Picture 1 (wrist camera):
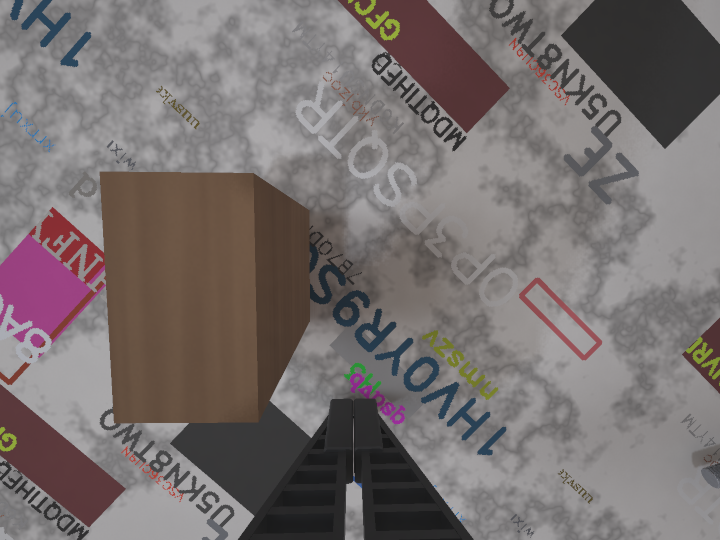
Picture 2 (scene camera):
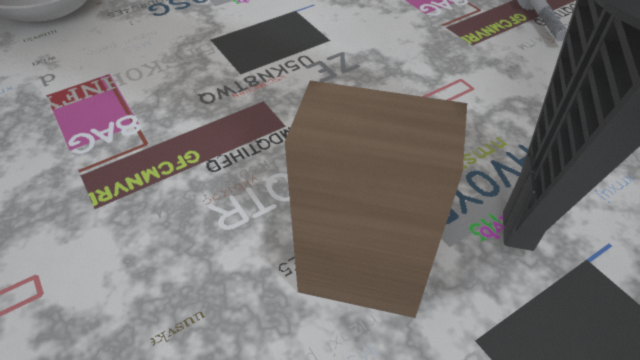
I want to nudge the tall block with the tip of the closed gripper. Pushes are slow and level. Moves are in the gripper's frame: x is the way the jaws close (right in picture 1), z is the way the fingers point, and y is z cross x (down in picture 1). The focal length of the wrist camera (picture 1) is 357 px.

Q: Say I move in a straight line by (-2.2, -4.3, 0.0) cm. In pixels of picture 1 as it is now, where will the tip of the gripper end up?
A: (297, 311)

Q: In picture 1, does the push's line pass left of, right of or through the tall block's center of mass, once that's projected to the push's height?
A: Through it

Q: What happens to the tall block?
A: It slides along with almost no turn.

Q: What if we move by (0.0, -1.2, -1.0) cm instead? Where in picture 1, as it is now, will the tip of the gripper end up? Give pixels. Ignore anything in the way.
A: (353, 395)

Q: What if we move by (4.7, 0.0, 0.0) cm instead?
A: (465, 410)

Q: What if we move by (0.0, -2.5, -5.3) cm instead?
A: (353, 419)

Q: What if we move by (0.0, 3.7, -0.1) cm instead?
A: (354, 497)
